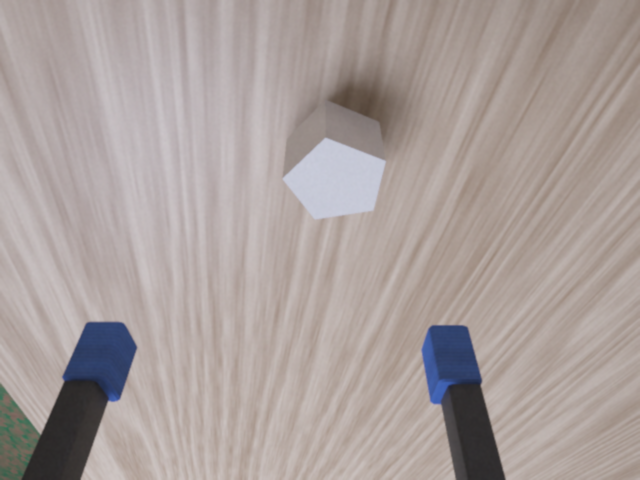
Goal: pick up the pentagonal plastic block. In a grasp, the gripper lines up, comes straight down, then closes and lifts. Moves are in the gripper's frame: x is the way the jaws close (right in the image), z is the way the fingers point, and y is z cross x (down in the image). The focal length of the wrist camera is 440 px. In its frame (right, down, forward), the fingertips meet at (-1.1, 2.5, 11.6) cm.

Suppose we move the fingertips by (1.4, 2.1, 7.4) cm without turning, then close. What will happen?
It slips out as the fingers close.

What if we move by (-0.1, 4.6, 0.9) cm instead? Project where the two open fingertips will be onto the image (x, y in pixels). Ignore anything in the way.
(174, 383) and (393, 385)

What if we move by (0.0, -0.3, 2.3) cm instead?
(153, 260) and (413, 263)

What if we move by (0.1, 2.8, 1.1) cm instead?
(169, 352) and (405, 354)
